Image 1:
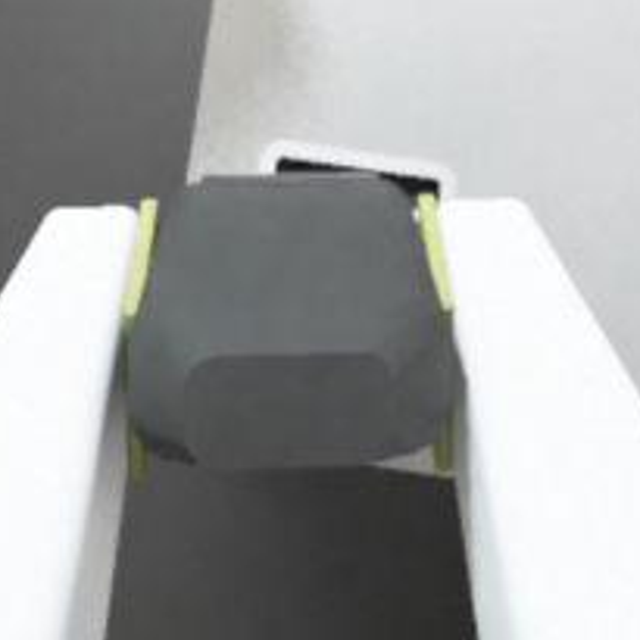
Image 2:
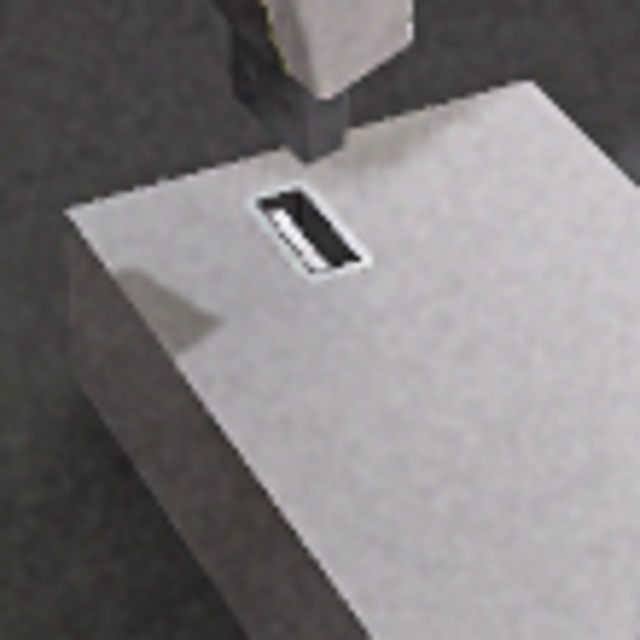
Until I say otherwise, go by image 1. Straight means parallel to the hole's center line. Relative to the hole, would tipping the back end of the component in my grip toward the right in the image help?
No
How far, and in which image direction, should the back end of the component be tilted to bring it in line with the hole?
6° to the left
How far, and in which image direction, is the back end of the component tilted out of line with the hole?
6° to the right
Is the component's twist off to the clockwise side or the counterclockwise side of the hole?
counterclockwise
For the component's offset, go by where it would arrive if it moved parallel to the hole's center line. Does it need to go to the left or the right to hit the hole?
right
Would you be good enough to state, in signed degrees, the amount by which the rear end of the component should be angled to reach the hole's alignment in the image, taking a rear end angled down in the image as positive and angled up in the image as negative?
-6°
